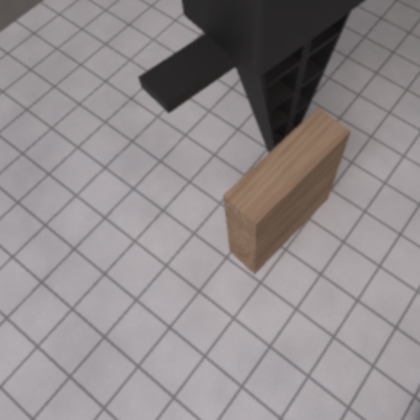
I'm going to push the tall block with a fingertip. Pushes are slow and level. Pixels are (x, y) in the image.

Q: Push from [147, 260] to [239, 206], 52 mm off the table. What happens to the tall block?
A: It slides along with almost no turn.
